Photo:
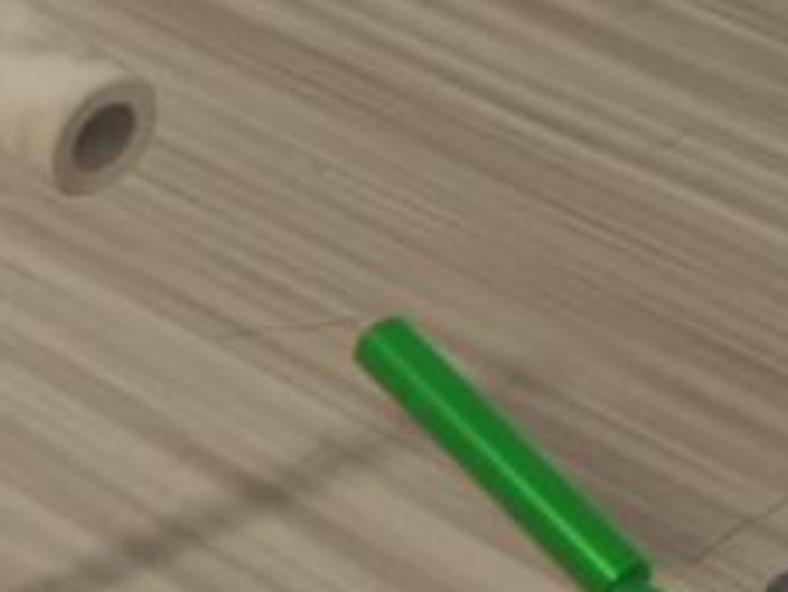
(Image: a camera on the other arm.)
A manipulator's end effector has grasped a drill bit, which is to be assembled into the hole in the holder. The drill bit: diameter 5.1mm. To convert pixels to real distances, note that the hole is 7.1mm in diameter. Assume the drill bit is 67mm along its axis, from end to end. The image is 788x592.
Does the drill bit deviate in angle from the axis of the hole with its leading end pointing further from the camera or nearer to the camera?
Nearer
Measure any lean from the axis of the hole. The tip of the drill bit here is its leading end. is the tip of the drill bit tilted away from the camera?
no
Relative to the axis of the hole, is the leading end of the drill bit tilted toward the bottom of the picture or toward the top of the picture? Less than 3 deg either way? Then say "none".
Up
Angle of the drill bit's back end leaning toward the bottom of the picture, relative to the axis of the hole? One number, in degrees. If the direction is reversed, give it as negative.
8
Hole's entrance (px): (105, 138)
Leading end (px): (375, 335)
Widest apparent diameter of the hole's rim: 81 px
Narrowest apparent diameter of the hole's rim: 50 px
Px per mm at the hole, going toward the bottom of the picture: 11.4
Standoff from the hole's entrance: 0.0366 m
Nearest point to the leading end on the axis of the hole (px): (383, 338)
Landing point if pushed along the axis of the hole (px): (96, 135)
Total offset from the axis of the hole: 0.0012 m
